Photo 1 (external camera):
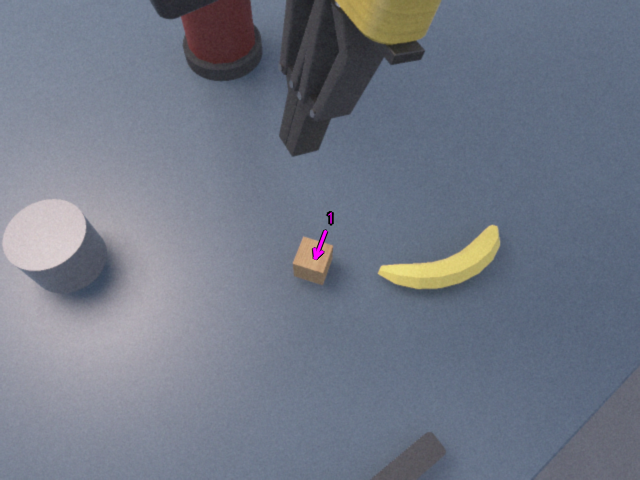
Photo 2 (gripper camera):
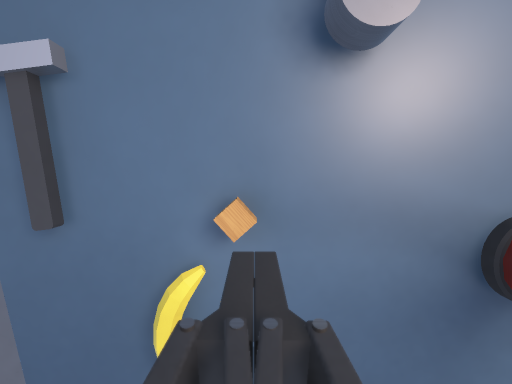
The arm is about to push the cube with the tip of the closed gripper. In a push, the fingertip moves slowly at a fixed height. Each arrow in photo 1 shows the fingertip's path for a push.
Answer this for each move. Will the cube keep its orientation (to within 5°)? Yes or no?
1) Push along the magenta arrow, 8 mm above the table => Yes
